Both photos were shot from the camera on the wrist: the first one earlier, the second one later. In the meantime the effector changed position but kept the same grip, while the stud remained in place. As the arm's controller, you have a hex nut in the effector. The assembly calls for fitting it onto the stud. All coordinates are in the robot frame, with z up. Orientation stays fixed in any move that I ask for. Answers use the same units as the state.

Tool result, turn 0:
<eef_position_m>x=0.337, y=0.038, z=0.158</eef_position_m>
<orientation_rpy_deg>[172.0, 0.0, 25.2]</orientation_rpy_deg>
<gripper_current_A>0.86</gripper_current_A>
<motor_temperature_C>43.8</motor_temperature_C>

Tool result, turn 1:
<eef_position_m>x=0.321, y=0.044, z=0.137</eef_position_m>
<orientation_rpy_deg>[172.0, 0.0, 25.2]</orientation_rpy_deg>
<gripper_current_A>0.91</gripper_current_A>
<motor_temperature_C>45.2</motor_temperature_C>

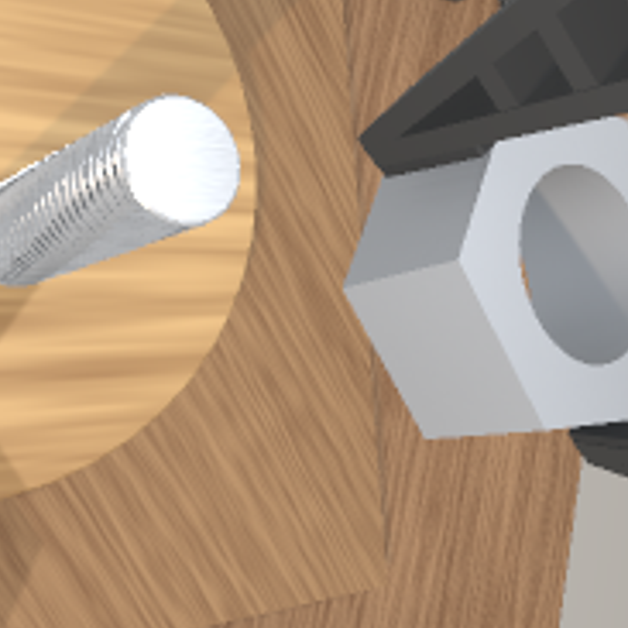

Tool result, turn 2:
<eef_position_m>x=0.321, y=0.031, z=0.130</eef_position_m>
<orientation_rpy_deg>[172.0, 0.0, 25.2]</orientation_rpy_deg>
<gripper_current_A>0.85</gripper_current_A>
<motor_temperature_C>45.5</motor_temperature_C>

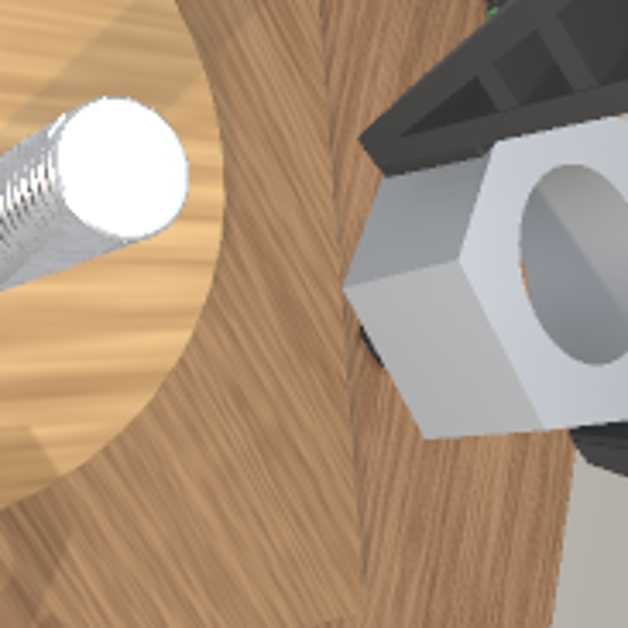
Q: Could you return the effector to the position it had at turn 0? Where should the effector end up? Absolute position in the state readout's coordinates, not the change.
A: x=0.337, y=0.038, z=0.158
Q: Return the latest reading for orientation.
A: [172.0, 0.0, 25.2]
